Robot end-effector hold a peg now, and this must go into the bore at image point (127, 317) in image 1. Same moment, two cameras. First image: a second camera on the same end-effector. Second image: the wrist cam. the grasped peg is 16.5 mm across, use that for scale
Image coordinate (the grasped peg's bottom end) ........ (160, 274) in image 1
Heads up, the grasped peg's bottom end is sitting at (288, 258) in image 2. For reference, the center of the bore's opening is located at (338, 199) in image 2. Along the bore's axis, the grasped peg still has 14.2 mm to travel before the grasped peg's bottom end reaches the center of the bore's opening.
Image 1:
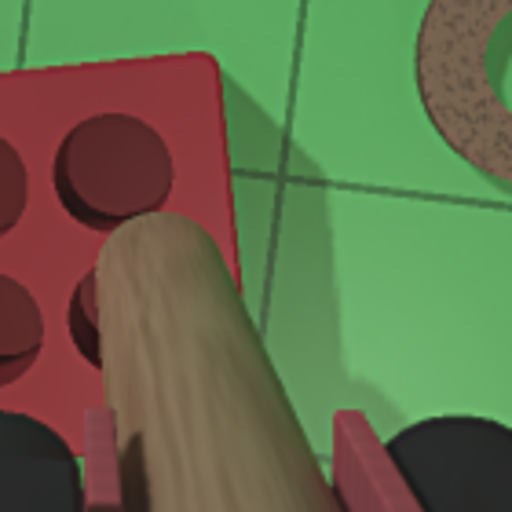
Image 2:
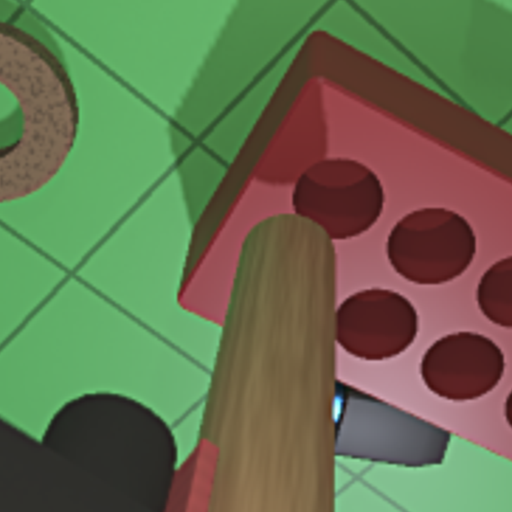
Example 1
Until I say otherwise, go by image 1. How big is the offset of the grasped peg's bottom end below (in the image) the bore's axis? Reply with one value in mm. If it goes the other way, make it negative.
-8.4
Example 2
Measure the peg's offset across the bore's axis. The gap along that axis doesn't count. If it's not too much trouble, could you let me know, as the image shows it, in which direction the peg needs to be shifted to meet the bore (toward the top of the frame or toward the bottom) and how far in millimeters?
Toward the bottom of the frame, 8.4 mm
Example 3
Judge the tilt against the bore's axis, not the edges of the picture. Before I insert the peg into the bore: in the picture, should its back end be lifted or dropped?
Lifted
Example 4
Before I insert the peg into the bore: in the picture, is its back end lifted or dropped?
Dropped
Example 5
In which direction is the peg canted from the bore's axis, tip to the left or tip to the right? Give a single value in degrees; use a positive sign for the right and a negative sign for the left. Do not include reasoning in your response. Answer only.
-5
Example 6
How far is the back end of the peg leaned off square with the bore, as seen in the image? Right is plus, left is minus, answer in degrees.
5°
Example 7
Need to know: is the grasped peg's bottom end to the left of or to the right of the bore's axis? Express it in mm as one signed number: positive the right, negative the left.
4.8
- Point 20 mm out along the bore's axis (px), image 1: (120, 349)
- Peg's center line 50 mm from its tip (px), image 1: (197, 418)
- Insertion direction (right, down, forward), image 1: [0.09, -0.03, 1.00]
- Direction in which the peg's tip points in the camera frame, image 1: [0.00, -0.13, 0.99]
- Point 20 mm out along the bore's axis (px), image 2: (339, 255)
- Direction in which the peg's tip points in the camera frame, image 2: [0.00, -0.31, 0.95]
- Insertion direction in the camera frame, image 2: [-0.01, -0.43, 0.90]
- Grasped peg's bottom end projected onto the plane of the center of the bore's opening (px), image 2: (290, 218)
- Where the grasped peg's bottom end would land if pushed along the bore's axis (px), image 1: (162, 258)
